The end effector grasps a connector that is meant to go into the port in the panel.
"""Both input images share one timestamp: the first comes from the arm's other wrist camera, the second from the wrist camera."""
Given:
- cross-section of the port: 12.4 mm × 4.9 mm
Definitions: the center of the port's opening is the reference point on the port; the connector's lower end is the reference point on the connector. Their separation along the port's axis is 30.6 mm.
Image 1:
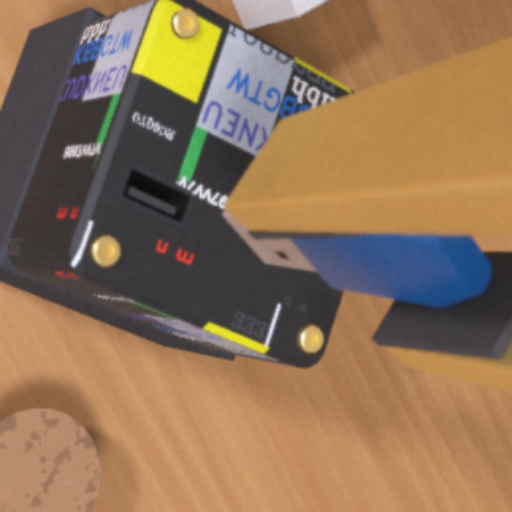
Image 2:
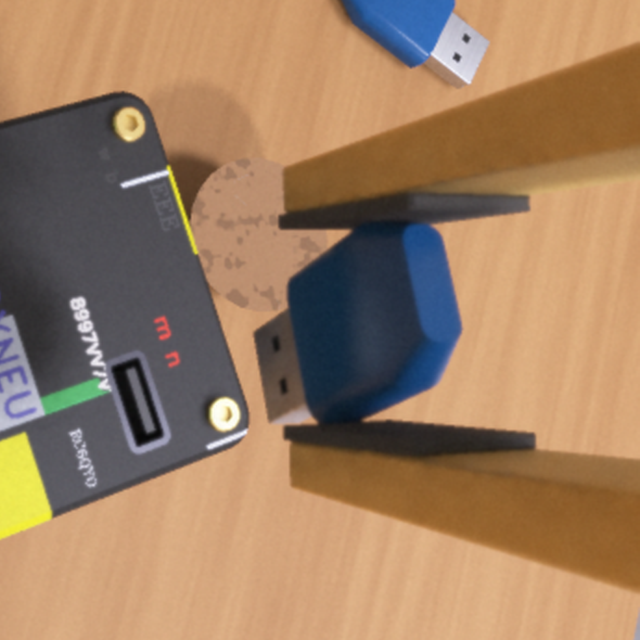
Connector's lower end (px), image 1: (250, 227)
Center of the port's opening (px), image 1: (156, 196)
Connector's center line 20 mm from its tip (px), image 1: (362, 241)
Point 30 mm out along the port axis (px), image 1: (259, 192)
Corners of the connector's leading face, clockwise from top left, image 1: (236, 189), (279, 239), (264, 264), (220, 214)
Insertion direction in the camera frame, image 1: [-0.45, -0.02, 0.89]
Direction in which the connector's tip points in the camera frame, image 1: [-0.61, -0.10, 0.79]
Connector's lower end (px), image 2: (275, 376)
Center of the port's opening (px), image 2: (137, 402)
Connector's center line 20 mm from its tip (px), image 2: (356, 328)
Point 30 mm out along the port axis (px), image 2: (237, 390)
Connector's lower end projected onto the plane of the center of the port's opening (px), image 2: (169, 390)
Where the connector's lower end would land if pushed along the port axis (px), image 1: (146, 225)

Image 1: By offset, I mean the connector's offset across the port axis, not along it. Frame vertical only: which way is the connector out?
Toward the bottom

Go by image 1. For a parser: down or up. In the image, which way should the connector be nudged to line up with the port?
up

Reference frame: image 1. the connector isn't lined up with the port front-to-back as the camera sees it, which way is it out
forward, toward the camera

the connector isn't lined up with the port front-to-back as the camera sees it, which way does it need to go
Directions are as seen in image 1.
back, away from the camera

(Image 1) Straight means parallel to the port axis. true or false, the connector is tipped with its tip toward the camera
true

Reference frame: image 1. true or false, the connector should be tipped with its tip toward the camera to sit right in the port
false

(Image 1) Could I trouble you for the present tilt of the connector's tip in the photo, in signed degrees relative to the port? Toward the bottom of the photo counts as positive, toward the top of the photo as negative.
-5°

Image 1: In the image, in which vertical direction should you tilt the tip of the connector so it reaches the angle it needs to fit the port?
Down

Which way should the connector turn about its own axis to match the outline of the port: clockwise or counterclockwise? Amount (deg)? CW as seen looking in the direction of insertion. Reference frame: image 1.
16° counterclockwise

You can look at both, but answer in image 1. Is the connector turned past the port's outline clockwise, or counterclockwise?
clockwise
